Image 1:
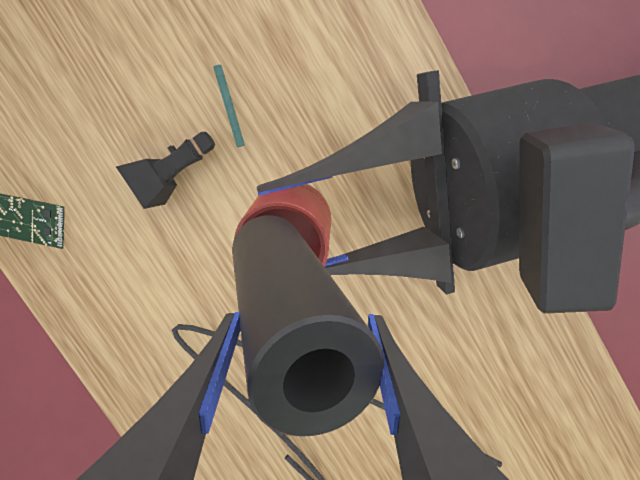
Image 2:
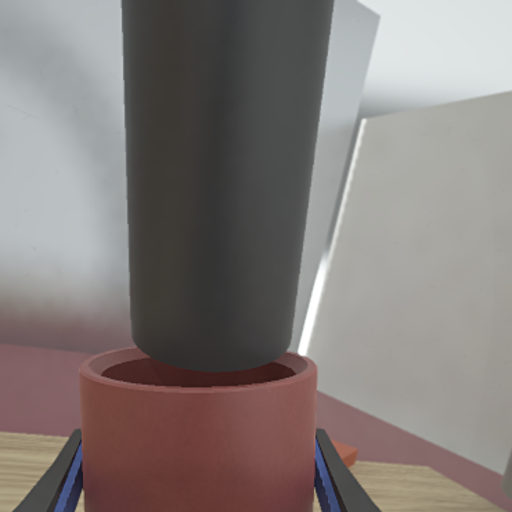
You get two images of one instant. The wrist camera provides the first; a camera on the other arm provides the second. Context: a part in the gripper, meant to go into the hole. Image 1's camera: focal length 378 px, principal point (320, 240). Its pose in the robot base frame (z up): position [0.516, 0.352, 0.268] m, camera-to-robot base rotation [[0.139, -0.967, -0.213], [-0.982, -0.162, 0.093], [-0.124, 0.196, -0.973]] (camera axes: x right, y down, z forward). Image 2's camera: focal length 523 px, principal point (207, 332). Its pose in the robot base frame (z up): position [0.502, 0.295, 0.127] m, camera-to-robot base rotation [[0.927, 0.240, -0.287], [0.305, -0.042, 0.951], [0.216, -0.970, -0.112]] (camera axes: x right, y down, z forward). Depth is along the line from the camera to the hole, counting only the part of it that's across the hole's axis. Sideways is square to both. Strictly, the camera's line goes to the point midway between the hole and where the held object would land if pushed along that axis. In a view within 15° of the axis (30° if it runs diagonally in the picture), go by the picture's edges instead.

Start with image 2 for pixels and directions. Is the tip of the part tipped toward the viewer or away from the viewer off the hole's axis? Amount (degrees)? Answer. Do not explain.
19 degrees away
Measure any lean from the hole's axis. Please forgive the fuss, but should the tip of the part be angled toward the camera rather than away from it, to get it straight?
Yes
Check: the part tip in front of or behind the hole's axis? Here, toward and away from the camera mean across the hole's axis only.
Behind
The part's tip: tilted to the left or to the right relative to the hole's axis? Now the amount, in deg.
2 degrees left
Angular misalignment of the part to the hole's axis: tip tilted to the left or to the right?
Left
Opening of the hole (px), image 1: (280, 247)
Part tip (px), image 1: (267, 249)
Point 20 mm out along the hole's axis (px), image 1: (273, 269)
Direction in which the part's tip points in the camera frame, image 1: [-0.25, -0.29, 0.92]
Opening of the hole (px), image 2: (198, 360)
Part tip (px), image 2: (211, 330)
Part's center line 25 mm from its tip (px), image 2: (217, 194)
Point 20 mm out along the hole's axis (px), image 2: (198, 247)
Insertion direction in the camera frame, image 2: [0.00, 0.99, 0.14]
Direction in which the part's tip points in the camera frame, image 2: [-0.04, 0.89, 0.45]
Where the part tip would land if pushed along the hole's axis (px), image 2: (211, 356)
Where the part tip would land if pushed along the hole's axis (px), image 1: (270, 244)
